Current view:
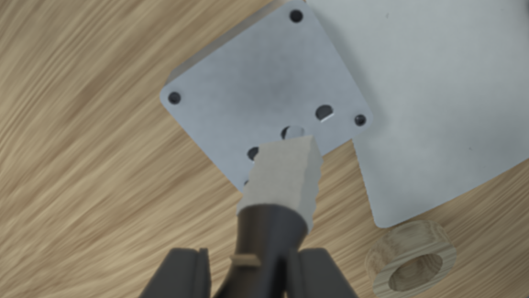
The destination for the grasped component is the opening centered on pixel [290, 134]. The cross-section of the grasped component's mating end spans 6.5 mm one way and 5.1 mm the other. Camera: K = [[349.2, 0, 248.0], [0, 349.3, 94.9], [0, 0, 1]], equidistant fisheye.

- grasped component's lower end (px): [296, 132]
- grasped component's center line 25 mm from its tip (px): [282, 185]
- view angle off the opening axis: 31°
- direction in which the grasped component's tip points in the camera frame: [0.26, -0.53, 0.81]
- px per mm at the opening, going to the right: 2.6
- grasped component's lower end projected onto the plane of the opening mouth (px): [291, 116]
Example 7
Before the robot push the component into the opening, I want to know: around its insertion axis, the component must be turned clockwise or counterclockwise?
Counterclockwise
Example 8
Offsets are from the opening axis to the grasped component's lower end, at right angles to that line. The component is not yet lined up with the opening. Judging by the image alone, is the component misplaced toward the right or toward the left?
Toward the right
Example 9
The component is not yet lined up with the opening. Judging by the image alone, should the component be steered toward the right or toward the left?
Toward the left
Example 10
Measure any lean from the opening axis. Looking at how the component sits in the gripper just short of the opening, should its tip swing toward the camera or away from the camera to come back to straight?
Its tip should swing 5° away from the camera.
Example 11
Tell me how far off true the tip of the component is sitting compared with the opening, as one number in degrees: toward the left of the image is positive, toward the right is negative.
-19°
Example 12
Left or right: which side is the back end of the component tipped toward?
Left
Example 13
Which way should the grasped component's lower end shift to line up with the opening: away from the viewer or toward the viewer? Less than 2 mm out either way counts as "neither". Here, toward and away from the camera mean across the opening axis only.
away
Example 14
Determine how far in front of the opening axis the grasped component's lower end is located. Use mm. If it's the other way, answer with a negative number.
+7
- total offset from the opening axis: 8 mm
